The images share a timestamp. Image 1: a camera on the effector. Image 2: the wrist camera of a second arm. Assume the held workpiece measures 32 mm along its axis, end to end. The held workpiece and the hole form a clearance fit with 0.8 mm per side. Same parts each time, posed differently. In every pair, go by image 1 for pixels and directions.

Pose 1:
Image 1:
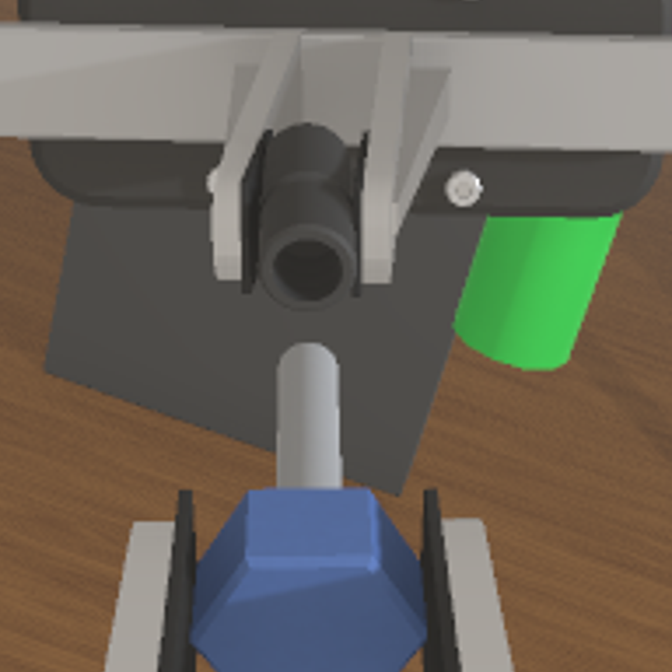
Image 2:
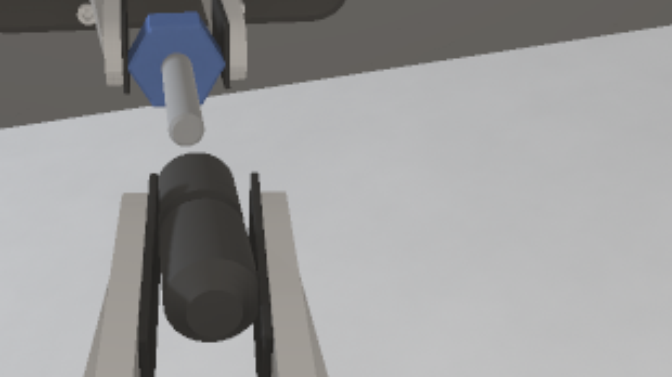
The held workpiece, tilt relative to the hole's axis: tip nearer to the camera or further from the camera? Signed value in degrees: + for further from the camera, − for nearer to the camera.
0.0
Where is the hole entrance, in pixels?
(307,270)
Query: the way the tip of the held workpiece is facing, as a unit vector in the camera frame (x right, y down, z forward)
[-0.05, -0.57, 0.82]

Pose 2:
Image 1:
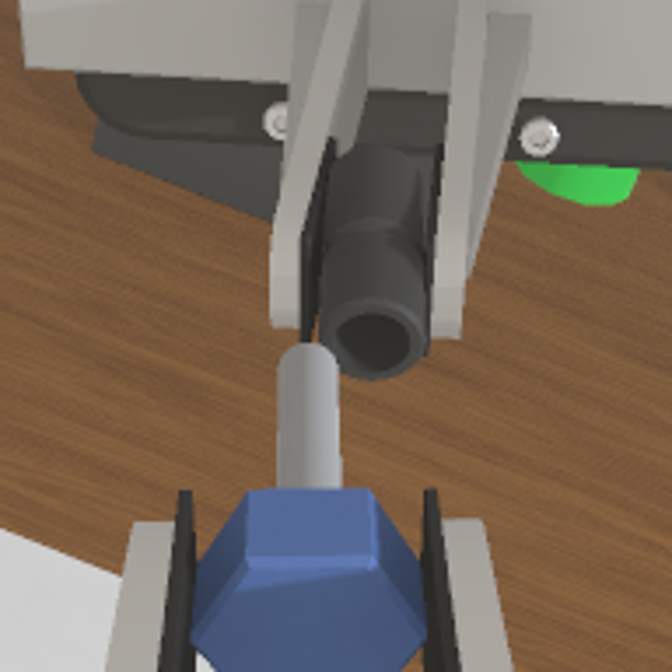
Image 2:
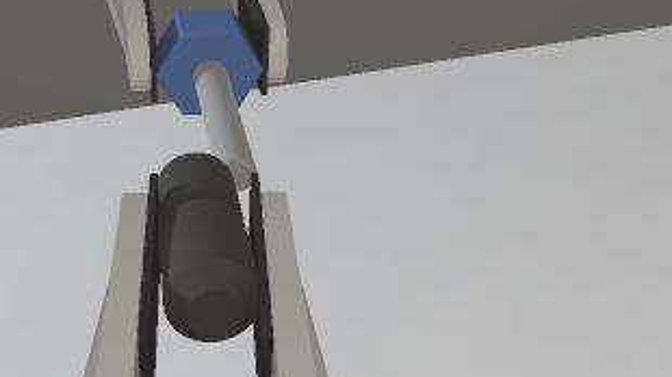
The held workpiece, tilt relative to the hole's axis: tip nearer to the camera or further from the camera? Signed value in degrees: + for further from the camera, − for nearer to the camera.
8.9
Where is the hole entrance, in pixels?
(372,343)
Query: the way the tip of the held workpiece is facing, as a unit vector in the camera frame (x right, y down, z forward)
[-0.05, -0.57, 0.82]

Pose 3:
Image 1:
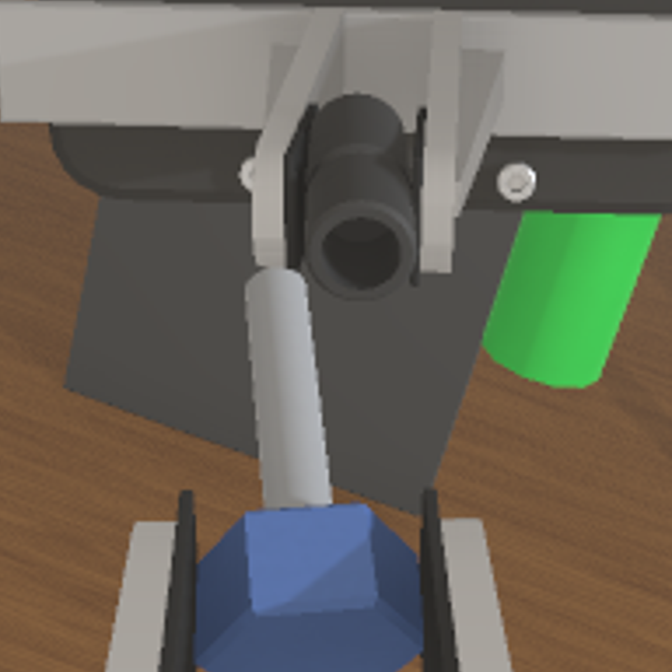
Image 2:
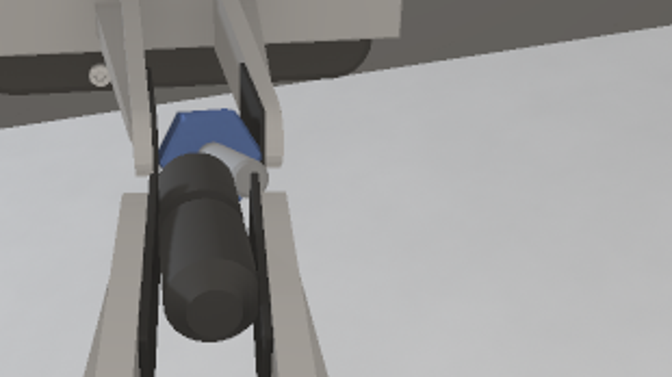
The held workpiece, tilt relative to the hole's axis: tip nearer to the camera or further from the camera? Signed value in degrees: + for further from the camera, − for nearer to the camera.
-19.1
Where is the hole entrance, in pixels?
(361,254)
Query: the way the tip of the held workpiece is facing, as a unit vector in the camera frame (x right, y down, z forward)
[-0.12, -0.79, 0.59]

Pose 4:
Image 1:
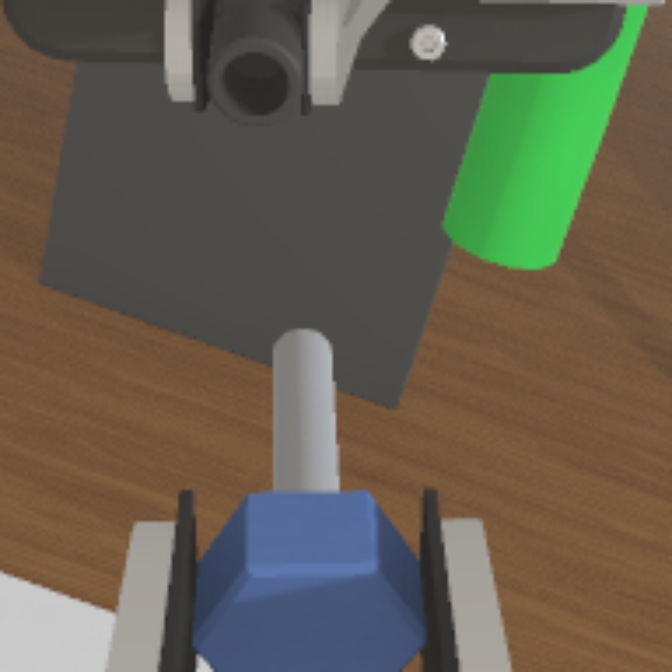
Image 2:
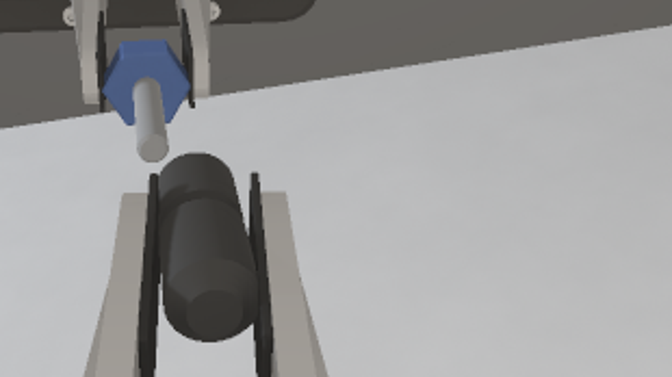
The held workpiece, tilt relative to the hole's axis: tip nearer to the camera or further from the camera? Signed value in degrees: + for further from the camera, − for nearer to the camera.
0.0
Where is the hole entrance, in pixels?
(255,84)
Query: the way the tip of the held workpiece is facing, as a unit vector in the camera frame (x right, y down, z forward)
[-0.06, -0.61, 0.79]
